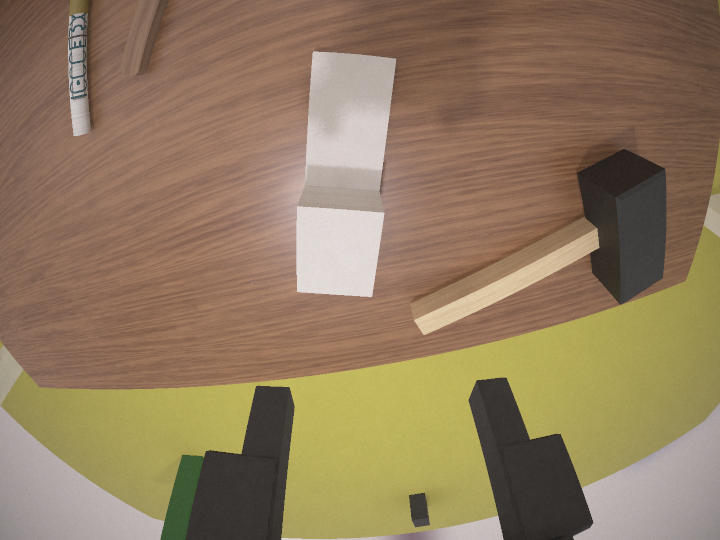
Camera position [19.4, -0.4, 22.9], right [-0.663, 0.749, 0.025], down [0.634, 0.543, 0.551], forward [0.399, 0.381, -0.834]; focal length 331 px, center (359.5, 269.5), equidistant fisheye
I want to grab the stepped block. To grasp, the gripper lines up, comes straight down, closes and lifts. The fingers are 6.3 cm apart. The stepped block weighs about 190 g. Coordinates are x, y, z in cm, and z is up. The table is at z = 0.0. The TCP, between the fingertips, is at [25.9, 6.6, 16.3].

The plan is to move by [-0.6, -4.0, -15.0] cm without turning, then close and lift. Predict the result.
The fingers miss it, and close on air.
